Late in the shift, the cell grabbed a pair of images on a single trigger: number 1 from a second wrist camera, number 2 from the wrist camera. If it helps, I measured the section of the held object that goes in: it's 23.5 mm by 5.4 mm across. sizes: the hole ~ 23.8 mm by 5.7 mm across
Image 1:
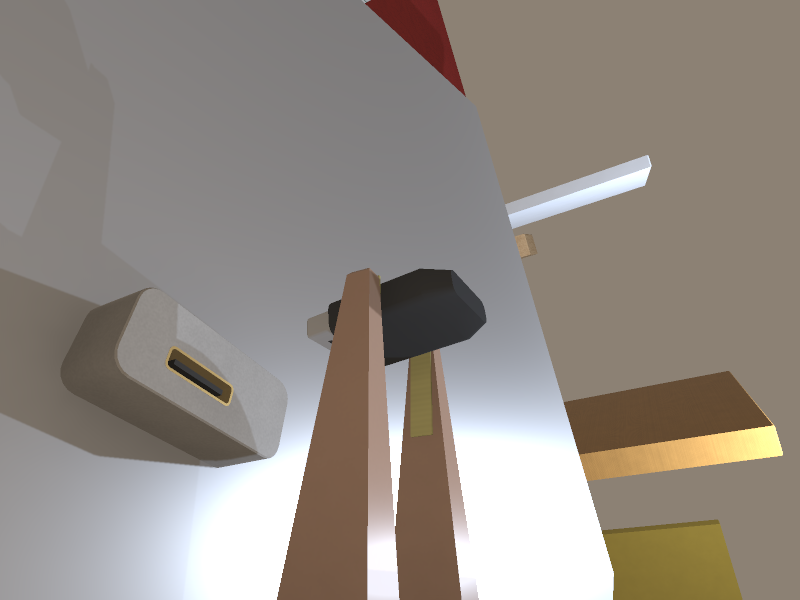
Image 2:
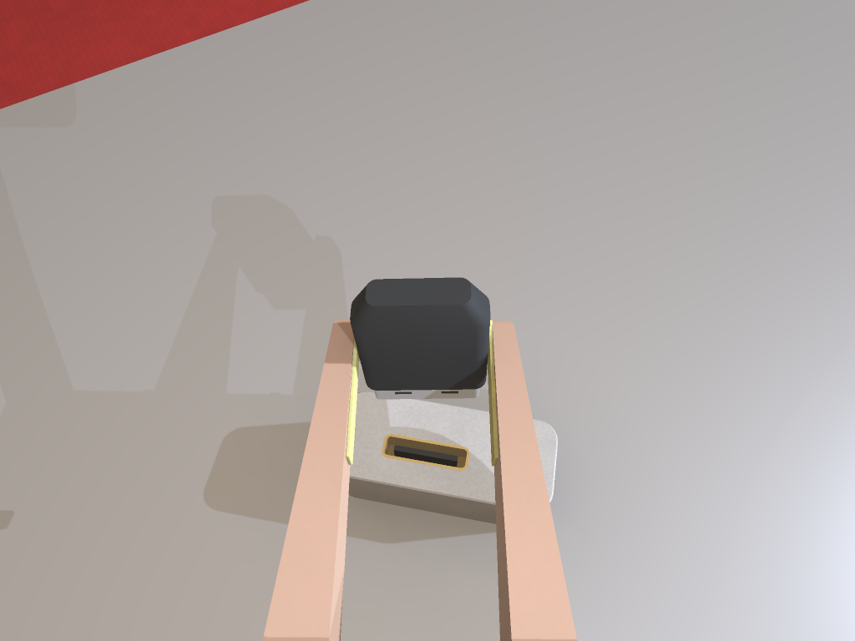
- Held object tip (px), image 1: (335, 344)
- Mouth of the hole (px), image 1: (201, 377)
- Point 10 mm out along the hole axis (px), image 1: (228, 369)
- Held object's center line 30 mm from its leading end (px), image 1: (441, 307)
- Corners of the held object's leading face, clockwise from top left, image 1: (306, 317), (360, 351), (361, 369), (306, 337)
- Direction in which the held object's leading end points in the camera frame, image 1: [-0.86, 0.32, 0.39]
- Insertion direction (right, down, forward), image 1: [-0.88, 0.26, 0.39]
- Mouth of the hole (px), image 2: (425, 452)
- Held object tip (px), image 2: (427, 388)
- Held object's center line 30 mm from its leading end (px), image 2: (420, 313)
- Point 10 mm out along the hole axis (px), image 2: (424, 439)
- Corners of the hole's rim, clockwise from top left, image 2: (387, 435), (467, 449), (464, 468), (383, 454)
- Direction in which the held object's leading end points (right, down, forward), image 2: [0.04, 0.56, 0.82]
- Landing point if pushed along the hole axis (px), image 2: (429, 454)
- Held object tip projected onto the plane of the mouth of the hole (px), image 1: (204, 381)
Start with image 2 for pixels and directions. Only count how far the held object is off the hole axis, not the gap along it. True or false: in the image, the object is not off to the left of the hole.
True
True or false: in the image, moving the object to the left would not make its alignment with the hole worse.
True
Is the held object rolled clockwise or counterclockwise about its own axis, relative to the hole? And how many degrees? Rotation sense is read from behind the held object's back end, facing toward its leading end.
Counterclockwise, 10°
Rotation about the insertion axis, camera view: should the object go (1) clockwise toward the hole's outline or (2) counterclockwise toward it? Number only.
1
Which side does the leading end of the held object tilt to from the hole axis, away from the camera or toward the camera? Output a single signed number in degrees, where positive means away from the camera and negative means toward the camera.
-3
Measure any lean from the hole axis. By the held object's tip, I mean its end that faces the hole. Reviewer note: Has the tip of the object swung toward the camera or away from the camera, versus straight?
The tip has swung 3° toward the camera.
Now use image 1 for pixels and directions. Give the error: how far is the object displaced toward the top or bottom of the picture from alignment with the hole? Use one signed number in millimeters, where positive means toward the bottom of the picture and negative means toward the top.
+1.3 mm
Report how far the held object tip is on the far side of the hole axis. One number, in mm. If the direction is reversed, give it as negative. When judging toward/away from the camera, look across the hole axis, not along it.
0.6
